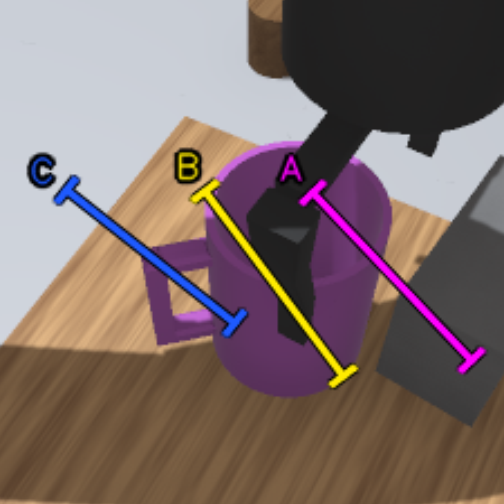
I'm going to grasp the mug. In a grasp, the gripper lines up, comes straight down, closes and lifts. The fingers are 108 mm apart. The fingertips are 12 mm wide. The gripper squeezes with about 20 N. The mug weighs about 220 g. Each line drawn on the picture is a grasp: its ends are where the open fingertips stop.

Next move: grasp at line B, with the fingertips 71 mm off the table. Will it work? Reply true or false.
true
